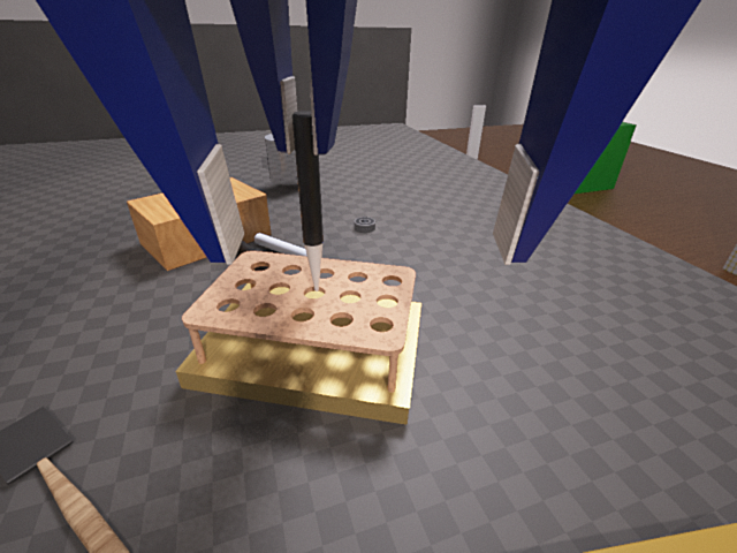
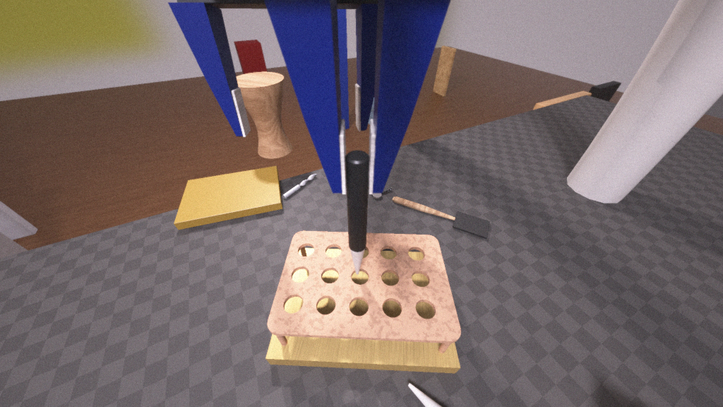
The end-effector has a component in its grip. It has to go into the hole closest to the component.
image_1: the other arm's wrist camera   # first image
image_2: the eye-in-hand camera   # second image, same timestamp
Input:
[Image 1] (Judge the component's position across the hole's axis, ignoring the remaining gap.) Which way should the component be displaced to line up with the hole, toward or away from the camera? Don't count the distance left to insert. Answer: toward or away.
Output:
away
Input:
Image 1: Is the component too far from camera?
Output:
No
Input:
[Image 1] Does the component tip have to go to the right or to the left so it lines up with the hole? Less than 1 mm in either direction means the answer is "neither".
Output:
left
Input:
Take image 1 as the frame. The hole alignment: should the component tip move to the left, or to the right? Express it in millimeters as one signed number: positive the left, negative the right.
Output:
+1.6
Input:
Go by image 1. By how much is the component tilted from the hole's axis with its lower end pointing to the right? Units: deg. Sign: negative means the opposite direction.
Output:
0
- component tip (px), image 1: (316,290)
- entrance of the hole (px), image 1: (314,292)
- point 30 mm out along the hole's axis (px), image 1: (311,252)
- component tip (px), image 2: (357,273)
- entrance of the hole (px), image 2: (360,276)
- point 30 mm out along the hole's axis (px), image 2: (360,254)
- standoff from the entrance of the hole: 2.6 mm
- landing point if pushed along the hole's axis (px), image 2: (357,274)
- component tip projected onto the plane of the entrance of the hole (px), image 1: (317,293)
